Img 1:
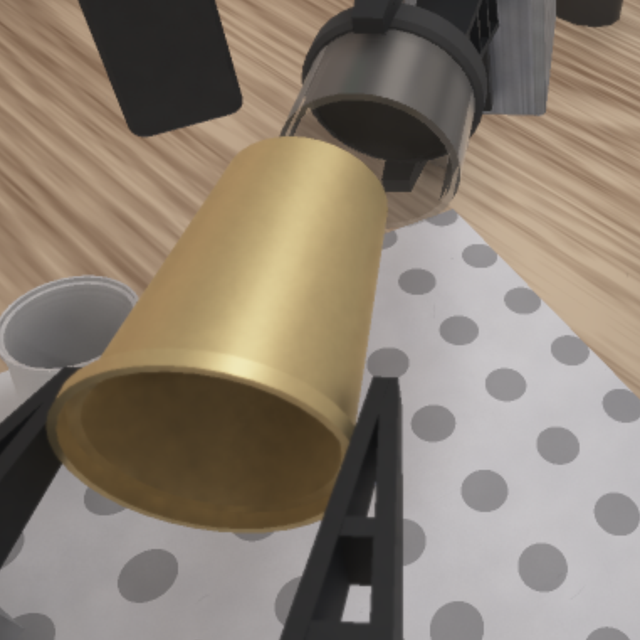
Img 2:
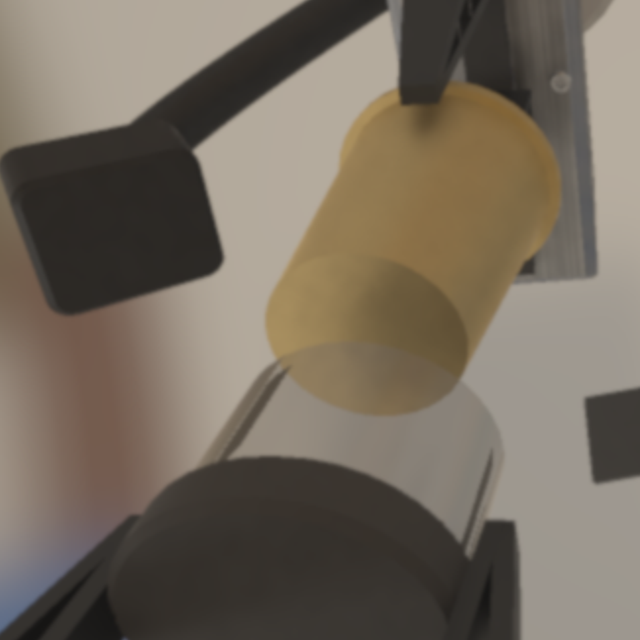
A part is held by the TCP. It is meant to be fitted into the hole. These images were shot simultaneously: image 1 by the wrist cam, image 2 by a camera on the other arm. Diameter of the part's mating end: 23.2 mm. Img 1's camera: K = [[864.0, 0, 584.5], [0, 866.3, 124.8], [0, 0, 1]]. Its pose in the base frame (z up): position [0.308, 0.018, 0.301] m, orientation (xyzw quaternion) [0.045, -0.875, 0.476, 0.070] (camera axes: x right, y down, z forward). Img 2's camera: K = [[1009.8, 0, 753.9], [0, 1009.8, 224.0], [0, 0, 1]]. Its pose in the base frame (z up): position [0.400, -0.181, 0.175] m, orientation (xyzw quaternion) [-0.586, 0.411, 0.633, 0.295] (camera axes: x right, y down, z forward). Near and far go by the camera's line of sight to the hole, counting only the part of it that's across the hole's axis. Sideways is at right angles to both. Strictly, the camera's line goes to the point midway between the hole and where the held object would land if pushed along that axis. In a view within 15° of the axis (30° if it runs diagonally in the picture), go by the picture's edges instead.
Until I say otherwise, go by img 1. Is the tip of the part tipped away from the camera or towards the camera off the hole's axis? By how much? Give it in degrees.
1 degree away

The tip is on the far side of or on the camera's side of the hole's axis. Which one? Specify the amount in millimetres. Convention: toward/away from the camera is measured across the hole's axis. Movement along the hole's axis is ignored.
0.6 mm to the camera's side

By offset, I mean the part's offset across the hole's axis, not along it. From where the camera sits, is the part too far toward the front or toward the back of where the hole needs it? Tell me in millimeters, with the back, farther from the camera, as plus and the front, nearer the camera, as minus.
-0.6 mm

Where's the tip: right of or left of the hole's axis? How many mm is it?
7.0 mm left

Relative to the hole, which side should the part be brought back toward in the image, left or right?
Right
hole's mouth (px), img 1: (369, 165)
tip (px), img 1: (307, 198)
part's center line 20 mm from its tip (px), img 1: (265, 307)
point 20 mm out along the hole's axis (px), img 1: (337, 262)
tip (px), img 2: (367, 338)
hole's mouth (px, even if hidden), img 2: (374, 445)
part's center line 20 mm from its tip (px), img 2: (415, 250)
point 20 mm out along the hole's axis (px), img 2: (426, 336)
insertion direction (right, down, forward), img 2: [-0.01, 0.51, -0.86]
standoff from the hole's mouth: 11.1 mm
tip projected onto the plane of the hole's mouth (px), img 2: (332, 401)
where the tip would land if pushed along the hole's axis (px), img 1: (327, 148)
